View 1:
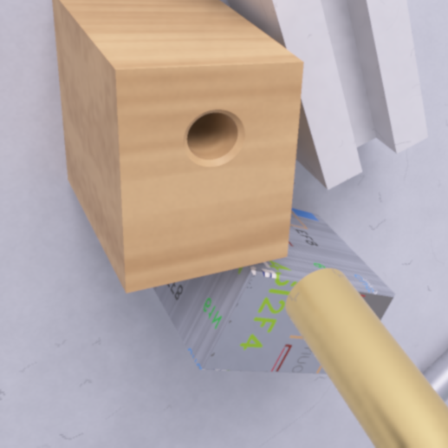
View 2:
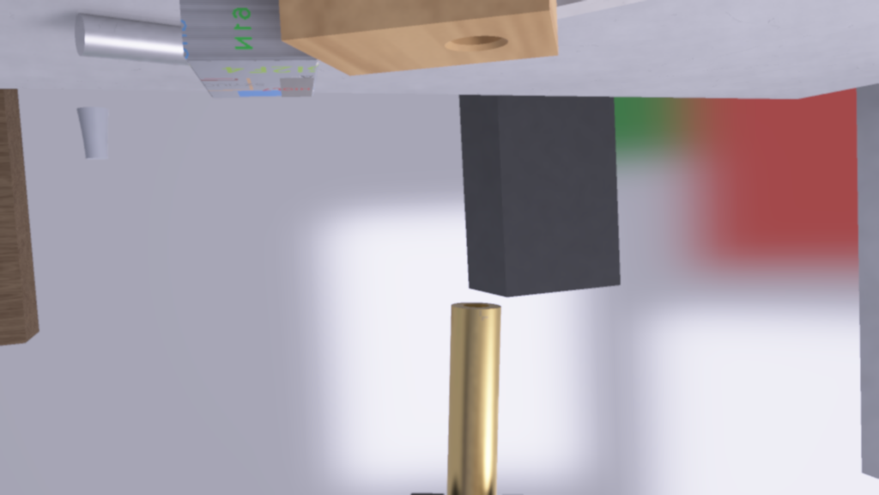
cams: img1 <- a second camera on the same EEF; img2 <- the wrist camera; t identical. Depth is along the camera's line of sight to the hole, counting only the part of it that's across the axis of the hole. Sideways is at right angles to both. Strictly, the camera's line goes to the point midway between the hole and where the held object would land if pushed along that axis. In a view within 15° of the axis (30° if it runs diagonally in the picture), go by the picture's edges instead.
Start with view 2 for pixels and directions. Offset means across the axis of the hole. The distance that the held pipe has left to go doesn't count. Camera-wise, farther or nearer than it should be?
Nearer

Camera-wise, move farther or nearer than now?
Farther

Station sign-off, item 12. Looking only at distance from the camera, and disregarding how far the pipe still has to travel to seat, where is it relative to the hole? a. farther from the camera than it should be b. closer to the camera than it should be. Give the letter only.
b

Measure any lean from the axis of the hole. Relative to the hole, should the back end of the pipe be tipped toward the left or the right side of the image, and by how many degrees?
Toward the right side, 4 degrees

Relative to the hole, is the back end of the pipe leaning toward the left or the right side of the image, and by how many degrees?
Toward the left side, 4 degrees

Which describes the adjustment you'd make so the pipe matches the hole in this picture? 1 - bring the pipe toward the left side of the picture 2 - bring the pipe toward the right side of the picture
2

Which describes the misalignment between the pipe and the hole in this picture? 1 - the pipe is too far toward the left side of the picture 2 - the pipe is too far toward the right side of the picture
1

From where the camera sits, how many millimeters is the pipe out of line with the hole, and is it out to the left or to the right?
2.2 mm, to the left
